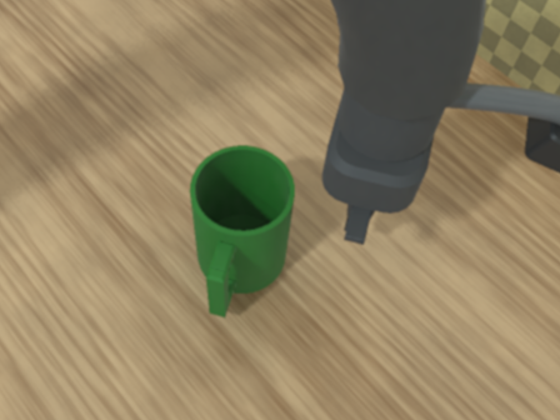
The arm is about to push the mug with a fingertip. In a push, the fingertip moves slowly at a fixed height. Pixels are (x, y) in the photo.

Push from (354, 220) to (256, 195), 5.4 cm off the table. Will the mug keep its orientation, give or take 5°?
No.

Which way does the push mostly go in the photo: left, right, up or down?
left
